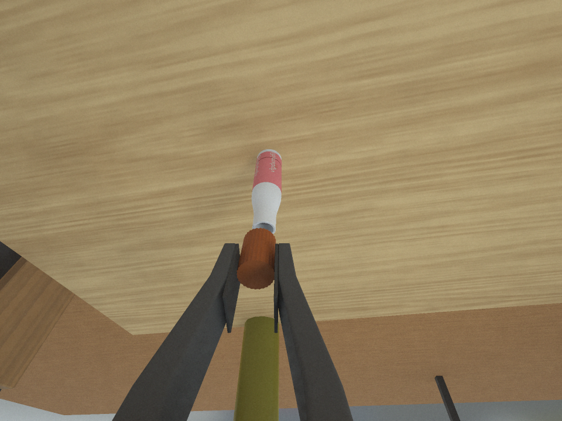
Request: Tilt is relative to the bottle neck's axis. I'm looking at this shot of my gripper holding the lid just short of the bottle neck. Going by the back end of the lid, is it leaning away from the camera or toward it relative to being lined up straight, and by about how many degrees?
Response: Toward the camera, 14°

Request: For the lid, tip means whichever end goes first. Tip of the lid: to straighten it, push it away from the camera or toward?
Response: Toward

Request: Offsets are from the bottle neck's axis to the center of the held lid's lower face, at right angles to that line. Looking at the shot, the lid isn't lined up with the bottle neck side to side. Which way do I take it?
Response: Right

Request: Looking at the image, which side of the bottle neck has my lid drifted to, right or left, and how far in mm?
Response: Left, 1.9 mm

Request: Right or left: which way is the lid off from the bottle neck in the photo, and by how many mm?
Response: Left, 1.9 mm
